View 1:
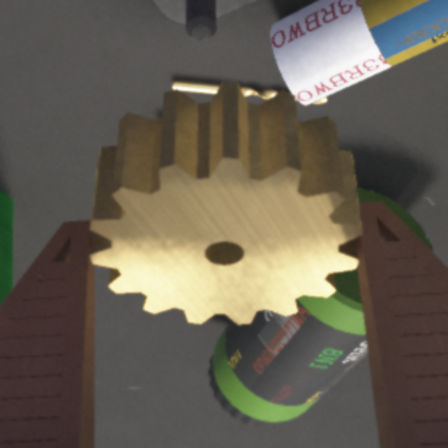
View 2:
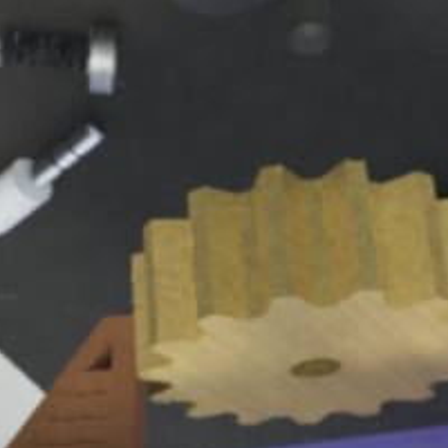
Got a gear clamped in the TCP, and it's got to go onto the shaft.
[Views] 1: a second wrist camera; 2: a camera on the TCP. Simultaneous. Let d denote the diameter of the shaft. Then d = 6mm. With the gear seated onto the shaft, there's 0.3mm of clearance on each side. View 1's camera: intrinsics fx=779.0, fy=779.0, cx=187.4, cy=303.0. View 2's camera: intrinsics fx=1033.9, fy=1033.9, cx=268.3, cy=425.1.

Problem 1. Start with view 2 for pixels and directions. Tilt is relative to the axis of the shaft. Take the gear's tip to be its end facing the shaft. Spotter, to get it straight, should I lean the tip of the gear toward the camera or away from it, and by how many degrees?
Away from the camera, 5°
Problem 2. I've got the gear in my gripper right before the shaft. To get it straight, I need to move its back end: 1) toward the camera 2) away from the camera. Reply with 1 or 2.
1
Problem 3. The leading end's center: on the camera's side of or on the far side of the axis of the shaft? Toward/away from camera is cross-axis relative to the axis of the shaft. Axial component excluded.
camera's side
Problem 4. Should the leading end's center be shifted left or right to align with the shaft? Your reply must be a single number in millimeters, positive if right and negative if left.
3
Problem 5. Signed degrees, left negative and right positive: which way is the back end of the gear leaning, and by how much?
+2°
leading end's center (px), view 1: (224, 181)
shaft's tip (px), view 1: (201, 32)
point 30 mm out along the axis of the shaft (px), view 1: (205, 156)
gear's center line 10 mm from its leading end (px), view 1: (224, 227)
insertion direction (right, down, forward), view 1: [-0.01, -0.88, 0.47]
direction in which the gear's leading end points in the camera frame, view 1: [0.02, -0.84, 0.54]
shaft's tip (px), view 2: (310, 45)
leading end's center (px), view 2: (304, 255)
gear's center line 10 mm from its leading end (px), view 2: (311, 327)
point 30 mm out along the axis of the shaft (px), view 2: (325, 225)
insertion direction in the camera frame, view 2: [-0.05, -0.92, 0.38]
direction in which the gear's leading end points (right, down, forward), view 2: [-0.09, -0.95, 0.31]
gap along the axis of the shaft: 35 mm
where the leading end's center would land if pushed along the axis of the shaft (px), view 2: (287, 42)
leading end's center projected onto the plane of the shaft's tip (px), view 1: (217, 35)
